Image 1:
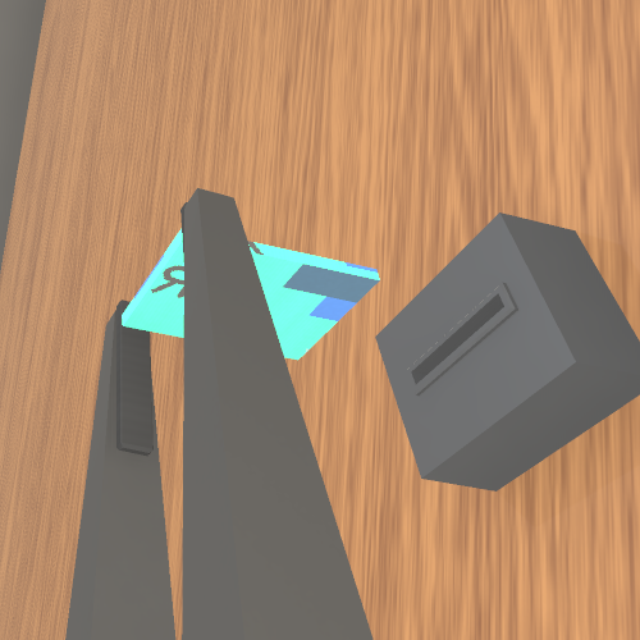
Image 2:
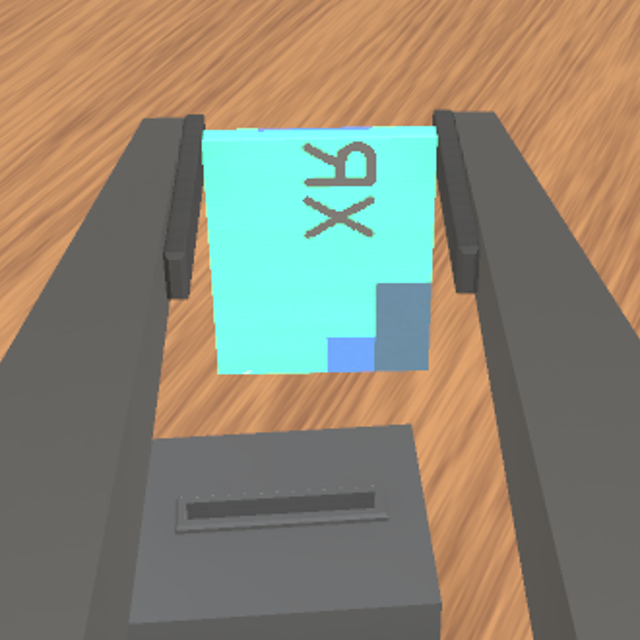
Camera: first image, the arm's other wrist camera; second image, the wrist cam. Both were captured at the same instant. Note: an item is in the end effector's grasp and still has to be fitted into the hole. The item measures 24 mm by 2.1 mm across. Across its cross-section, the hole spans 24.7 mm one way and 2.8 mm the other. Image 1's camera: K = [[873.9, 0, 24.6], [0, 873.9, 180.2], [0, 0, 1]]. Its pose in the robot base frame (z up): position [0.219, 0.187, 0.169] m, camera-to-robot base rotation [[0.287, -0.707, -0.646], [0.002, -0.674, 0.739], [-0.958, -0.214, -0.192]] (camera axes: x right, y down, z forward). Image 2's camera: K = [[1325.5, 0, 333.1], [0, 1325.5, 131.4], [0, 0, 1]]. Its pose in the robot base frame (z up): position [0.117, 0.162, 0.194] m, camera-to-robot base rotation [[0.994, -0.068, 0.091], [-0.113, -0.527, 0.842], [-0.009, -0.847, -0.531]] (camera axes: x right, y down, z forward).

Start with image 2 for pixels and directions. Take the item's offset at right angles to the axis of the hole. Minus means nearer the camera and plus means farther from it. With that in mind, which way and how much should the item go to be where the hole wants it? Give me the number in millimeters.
+5 mm

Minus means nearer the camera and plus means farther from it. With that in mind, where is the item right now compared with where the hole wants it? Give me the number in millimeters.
-5 mm

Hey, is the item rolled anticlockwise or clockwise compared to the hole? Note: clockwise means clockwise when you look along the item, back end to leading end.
clockwise

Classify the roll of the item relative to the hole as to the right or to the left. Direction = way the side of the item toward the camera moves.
left
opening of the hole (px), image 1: (455, 341)
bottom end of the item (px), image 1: (336, 317)
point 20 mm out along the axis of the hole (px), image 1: (353, 320)
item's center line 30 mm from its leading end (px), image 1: (162, 281)
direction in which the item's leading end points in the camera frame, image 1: [0.96, 0.21, 0.19]
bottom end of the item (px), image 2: (323, 367)
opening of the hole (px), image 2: (281, 505)
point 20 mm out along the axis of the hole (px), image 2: (276, 390)
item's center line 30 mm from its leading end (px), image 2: (319, 148)
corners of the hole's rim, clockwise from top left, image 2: (185, 503), (375, 491), (377, 507), (185, 519)
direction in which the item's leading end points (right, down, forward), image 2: [0.01, 0.85, 0.53]
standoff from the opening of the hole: 28 mm
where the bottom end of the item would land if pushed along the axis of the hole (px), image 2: (326, 533)
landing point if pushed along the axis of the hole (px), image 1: (485, 348)

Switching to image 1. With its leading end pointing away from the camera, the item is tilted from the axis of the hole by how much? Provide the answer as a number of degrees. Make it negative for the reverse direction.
0
